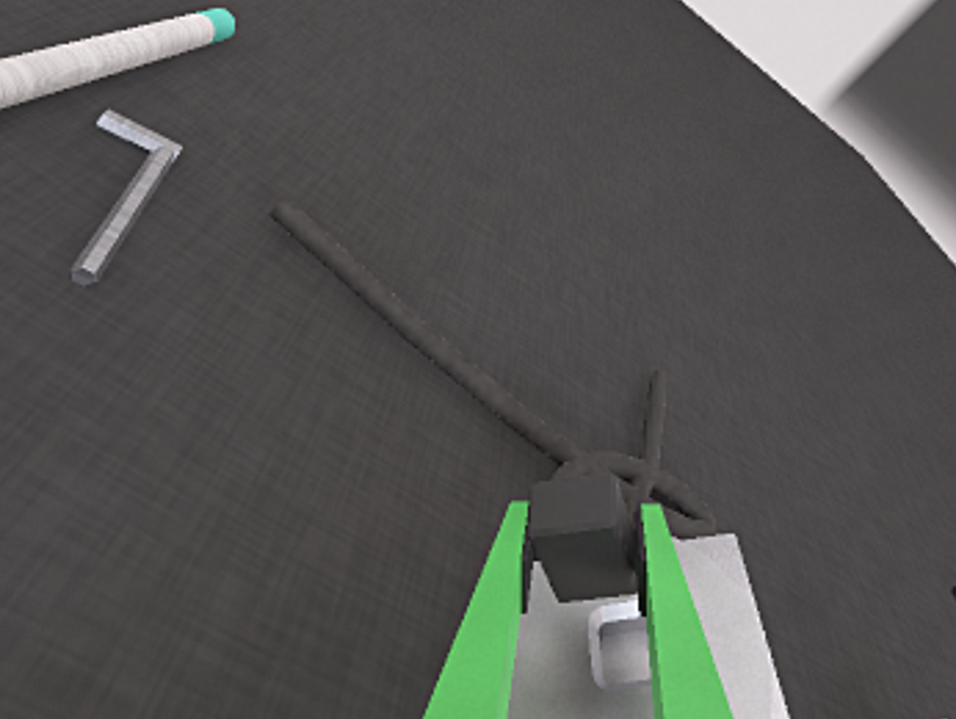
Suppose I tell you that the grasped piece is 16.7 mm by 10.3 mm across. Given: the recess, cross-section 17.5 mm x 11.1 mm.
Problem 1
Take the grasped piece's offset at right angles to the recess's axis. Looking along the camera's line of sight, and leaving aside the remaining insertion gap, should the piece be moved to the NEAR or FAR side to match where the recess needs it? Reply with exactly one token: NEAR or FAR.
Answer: NEAR
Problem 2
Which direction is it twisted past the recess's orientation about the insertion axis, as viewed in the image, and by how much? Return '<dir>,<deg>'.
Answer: clockwise,7
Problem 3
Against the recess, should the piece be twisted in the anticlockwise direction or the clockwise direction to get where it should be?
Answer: anticlockwise
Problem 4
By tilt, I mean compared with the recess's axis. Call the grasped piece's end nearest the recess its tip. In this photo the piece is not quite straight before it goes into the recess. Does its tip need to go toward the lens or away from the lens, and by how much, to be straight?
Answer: Toward the lens, 4°
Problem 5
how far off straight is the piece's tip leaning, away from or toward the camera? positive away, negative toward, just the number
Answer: +4°
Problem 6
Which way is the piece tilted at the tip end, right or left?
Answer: Right
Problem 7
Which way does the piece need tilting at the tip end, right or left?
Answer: Left
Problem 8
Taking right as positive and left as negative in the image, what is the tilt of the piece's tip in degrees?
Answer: 10°
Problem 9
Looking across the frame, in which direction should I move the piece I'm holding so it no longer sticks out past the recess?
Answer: To the right.
